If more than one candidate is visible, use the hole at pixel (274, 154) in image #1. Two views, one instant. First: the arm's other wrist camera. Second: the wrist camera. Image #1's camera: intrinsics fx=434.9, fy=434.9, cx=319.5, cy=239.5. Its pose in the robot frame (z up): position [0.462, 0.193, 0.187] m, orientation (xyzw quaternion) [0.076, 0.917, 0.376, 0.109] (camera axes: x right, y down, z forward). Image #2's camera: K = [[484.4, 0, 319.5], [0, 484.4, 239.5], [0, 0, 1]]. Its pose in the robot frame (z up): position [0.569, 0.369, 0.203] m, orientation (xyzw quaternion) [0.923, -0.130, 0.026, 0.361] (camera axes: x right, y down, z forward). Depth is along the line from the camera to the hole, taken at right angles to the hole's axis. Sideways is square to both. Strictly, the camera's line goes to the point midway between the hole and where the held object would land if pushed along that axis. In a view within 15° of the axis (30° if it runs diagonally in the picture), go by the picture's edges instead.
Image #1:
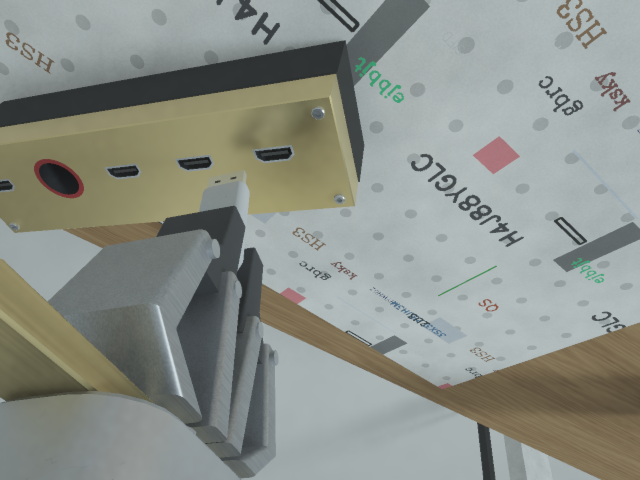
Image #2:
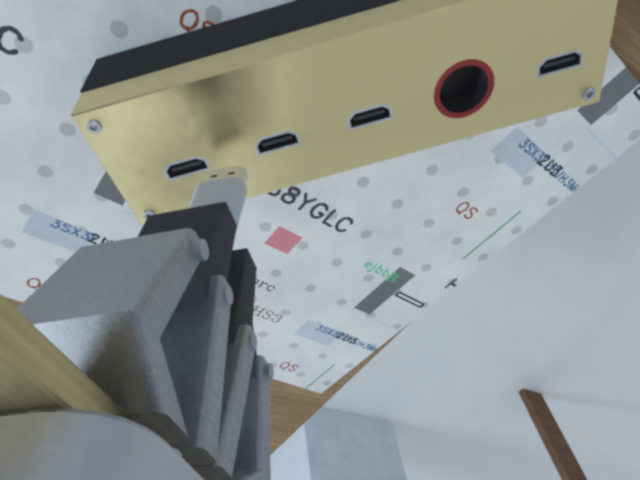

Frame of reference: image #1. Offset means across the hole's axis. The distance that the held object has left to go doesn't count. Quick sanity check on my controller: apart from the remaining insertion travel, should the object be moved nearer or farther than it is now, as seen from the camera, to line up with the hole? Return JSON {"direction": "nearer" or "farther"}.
{"direction": "nearer"}
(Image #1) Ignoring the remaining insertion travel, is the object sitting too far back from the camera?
Yes.
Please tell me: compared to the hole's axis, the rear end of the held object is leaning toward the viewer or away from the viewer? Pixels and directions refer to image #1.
toward
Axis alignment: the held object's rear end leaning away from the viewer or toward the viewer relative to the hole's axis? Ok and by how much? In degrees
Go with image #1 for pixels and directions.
toward, 6 degrees
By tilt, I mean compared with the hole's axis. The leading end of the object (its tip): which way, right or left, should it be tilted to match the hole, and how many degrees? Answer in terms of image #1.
Right, 10°
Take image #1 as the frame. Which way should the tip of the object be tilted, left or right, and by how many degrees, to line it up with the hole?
Right, 10 degrees
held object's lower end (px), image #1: (228, 177)
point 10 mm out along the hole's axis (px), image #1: (268, 169)
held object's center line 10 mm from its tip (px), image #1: (226, 194)
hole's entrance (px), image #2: (186, 167)
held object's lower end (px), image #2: (227, 172)
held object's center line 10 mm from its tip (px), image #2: (221, 190)
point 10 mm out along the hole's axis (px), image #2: (184, 183)
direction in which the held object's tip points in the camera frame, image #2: [0.06, -0.69, 0.73]
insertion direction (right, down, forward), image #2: [-0.14, -0.66, 0.74]
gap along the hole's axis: 11.8 mm
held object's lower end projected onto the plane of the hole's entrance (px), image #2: (227, 154)
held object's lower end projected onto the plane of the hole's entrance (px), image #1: (237, 160)
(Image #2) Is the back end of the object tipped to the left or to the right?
left
